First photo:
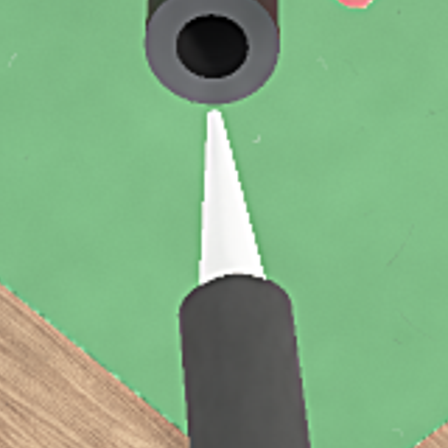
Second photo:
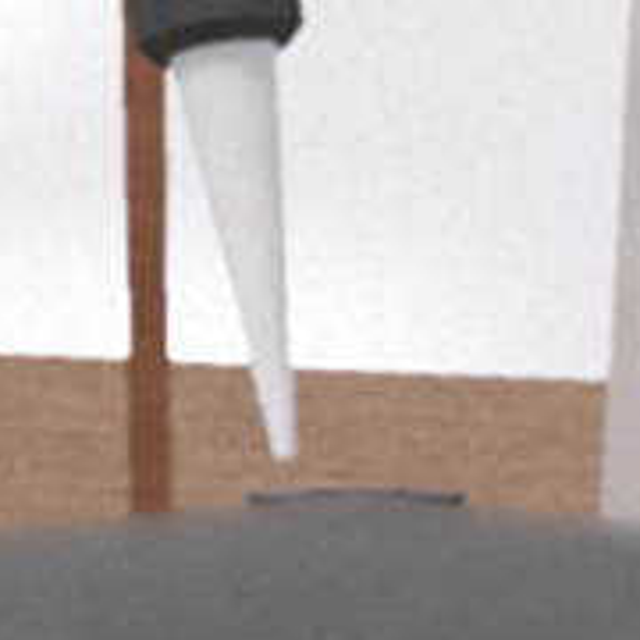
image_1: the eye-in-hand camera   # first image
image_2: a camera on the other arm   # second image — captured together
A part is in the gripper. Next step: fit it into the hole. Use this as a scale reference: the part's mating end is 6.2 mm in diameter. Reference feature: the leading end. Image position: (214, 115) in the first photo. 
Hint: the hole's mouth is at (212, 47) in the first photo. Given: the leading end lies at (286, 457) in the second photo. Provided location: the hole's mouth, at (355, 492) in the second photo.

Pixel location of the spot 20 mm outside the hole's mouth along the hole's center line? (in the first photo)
(209, 181)
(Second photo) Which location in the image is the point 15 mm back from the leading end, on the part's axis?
(245, 198)
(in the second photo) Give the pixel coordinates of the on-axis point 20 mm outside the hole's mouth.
(355, 130)
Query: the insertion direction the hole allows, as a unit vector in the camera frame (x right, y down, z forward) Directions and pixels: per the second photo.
[0.00, 0.98, 0.18]
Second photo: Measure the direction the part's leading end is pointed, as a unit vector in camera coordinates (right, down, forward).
[0.15, 0.98, 0.13]
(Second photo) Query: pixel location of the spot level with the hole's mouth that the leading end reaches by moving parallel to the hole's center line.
(286, 489)
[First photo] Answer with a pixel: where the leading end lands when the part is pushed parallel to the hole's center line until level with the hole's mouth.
(214, 103)
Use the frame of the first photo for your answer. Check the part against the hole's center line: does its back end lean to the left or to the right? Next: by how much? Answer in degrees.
5° right
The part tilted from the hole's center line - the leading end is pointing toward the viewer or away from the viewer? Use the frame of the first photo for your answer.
toward
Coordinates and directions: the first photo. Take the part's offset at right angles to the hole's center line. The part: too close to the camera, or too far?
Too far
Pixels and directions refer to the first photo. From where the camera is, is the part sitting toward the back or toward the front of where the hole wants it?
back
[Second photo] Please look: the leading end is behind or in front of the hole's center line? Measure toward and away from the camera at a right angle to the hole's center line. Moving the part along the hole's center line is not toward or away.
behind
